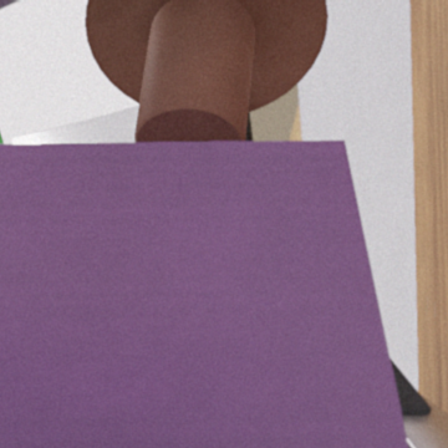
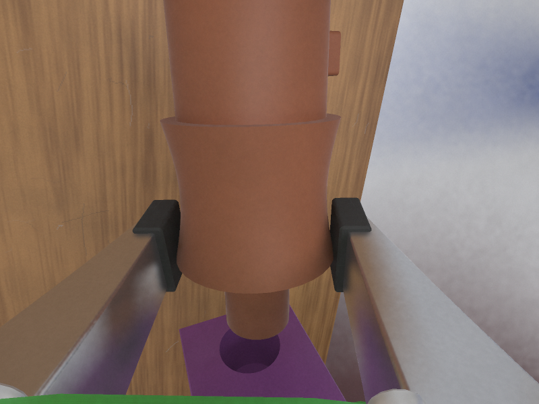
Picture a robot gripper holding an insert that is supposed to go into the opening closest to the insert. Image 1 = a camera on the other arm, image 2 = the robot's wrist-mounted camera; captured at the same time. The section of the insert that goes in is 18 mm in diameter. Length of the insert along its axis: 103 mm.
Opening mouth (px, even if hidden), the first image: [206, 222]
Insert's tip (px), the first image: [188, 146]
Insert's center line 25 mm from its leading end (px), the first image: [203, 25]
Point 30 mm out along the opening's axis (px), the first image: [192, 79]
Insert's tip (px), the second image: [258, 318]
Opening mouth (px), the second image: [249, 345]
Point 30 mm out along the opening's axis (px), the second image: [243, 270]
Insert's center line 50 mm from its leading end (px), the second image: [252, 145]
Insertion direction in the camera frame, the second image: [0.03, 0.87, 0.49]
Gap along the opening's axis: 1.30 cm
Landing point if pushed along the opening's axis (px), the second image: [260, 348]
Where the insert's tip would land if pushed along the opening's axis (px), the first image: [194, 212]
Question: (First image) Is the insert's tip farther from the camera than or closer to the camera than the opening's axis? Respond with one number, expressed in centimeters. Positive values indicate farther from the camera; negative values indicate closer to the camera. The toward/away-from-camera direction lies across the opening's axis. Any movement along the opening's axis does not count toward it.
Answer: -0.30
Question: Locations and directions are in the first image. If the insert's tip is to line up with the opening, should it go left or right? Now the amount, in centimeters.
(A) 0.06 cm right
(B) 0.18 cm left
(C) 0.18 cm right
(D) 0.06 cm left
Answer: C
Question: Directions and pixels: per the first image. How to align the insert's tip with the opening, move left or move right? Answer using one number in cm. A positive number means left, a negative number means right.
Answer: -0.18
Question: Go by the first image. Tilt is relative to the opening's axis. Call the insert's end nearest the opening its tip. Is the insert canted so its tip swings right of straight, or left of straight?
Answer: Left
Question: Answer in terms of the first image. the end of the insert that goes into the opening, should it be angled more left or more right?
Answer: right
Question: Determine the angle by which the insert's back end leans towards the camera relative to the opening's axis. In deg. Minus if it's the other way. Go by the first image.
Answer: 3
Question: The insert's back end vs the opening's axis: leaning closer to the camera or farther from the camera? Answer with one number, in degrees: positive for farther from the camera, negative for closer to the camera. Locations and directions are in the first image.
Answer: -3
